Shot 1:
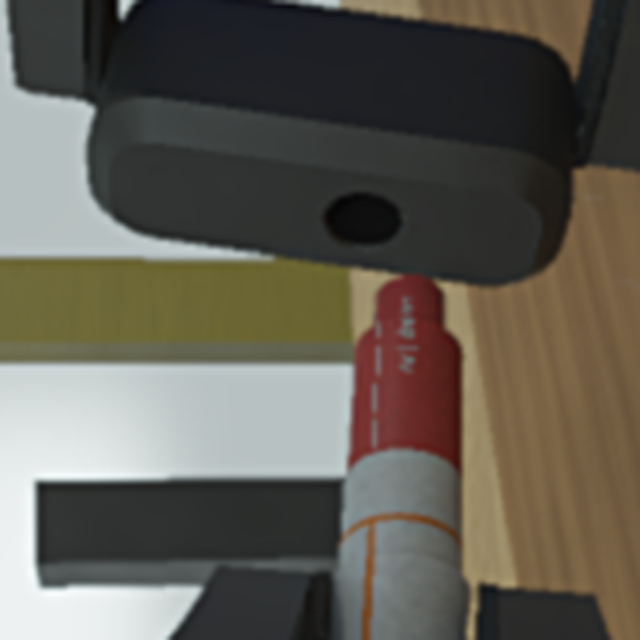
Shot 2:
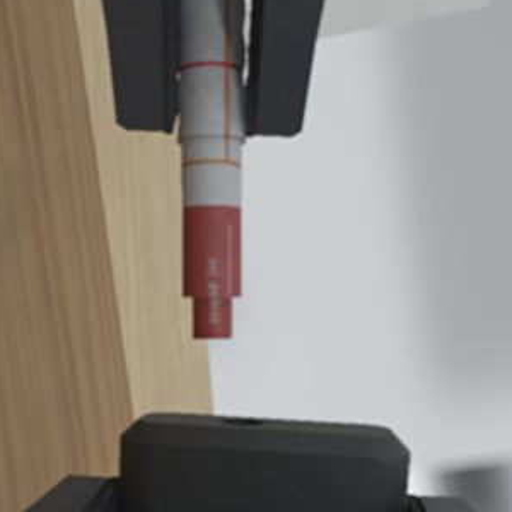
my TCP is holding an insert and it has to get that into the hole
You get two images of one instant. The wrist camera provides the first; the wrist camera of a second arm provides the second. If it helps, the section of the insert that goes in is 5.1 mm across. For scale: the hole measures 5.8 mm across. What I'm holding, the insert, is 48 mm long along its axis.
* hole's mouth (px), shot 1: (364, 222)
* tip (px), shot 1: (410, 298)
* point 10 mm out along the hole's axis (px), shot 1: (351, 320)
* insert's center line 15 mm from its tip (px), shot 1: (404, 471)
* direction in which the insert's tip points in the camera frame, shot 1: [0.06, -0.74, 0.67]
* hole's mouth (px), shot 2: (241, 421)
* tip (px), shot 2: (212, 339)
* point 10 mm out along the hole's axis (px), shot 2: (245, 345)
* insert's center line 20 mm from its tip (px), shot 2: (211, 176)
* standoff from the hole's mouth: 10.8 mm
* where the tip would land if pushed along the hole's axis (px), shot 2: (208, 424)
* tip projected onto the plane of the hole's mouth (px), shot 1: (421, 191)
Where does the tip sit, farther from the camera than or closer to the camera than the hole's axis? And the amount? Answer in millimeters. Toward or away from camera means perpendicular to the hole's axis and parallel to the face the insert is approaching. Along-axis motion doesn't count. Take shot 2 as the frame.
3.8 mm closer
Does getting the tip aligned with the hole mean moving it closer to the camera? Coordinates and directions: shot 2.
no
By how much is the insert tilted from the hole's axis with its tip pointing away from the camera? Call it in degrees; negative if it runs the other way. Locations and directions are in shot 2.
0
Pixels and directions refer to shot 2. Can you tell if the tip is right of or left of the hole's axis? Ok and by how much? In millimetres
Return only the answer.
4.2 mm left
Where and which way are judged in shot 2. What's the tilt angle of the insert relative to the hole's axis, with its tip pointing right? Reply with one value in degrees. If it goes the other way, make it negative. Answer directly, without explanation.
3
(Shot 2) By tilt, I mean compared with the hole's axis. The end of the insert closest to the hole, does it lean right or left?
It leans right.
